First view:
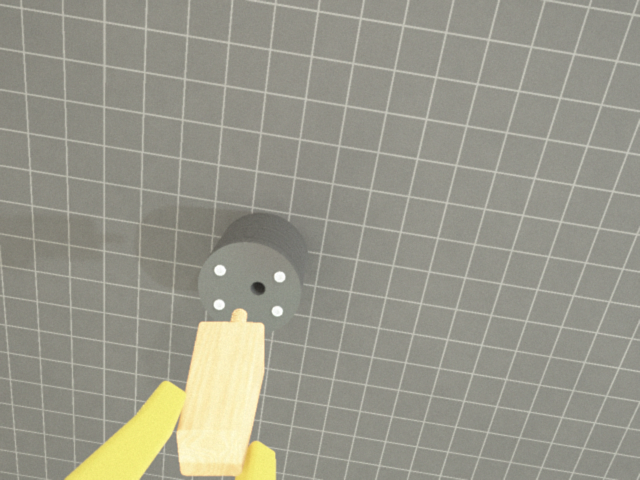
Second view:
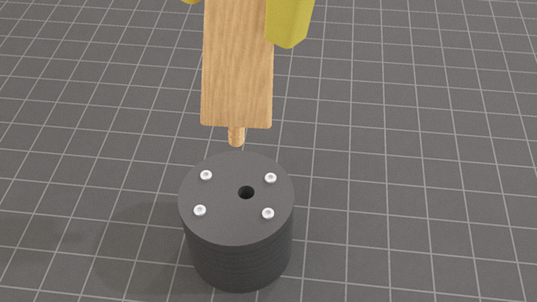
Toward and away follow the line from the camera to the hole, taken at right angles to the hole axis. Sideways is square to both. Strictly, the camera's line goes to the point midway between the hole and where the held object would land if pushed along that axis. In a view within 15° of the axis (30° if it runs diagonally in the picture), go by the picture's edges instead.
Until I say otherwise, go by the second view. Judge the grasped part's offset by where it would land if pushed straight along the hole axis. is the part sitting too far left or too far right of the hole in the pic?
too far left
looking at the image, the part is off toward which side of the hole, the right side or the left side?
the left side
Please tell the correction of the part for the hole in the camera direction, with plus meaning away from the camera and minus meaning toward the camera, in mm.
-2.8 mm
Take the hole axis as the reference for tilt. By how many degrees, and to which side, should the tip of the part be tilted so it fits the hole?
4° to the right
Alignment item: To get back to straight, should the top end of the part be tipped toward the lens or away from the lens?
The top end should be tipped 4° away from the lens.
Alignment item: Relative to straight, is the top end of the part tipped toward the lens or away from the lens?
The top end is tipped 4° toward the lens.
